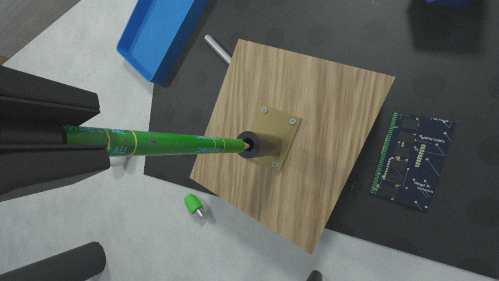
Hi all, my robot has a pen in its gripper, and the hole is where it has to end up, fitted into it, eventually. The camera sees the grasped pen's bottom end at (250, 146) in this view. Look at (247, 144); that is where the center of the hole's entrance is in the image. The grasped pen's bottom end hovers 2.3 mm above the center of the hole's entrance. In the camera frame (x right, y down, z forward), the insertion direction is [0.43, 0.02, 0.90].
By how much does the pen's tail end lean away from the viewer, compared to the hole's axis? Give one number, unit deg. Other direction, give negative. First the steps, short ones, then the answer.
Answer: If it were straight, the pen would be seen about 25° from end-on
It's seen about 27° from end-on
Its tail end leans 27 - 25 = 2° away from the viewer, so its leading end points toward the viewer
So: 2
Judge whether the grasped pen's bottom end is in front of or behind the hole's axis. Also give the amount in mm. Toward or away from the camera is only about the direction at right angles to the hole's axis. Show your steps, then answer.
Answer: Leading end at (250, 146), hole at (247, 144)
Gap along the axis ≈ 2.3 mm
Pushed straight in, it lands at (251, 146)
Its miss has a component of 4.5 px toward the viewer
Scale that way ≈ 1.26 px/mm
Offset = 4.5 / 1.26 = 3.6 mm
So: 3.6 mm in front
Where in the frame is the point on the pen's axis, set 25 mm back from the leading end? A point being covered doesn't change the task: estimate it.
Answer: (231, 145)
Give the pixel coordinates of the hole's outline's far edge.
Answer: (241, 144)
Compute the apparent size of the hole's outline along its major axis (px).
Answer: 13
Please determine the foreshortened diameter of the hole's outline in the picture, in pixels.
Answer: 12
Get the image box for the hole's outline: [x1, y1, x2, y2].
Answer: [241, 138, 253, 151]
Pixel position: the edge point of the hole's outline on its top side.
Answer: (247, 138)
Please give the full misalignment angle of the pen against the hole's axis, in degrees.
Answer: 2
